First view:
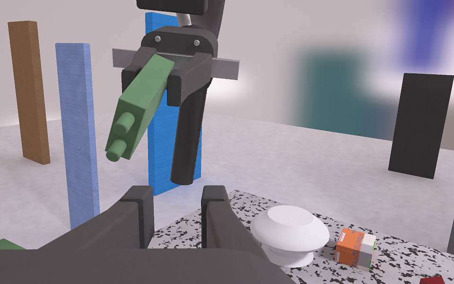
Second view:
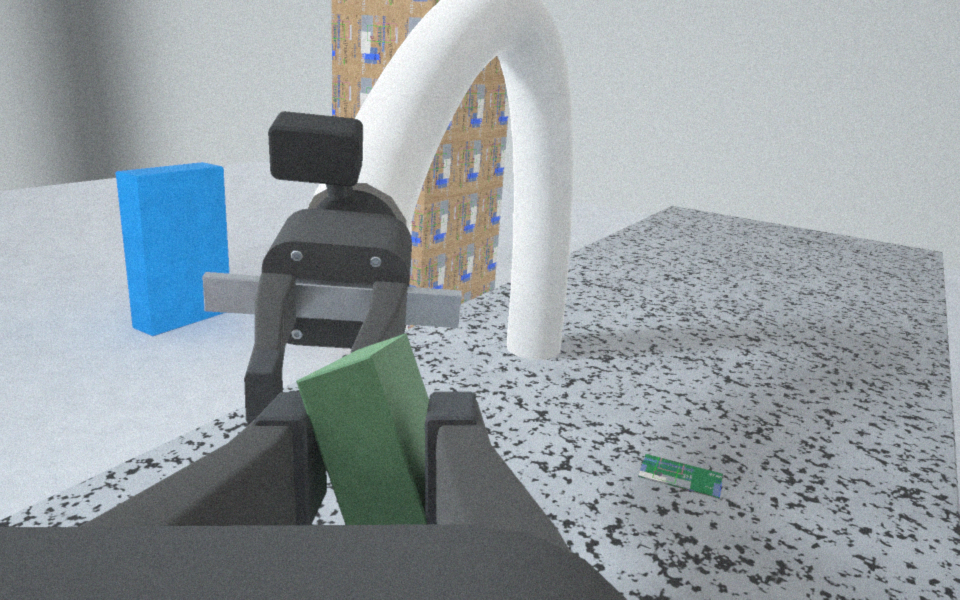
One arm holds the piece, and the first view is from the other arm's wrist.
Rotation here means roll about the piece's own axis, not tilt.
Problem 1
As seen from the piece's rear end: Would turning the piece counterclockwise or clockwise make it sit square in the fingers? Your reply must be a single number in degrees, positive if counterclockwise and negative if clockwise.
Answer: -18.7

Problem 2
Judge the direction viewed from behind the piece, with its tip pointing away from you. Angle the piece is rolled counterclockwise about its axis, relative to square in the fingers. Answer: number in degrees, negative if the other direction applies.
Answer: 18.7
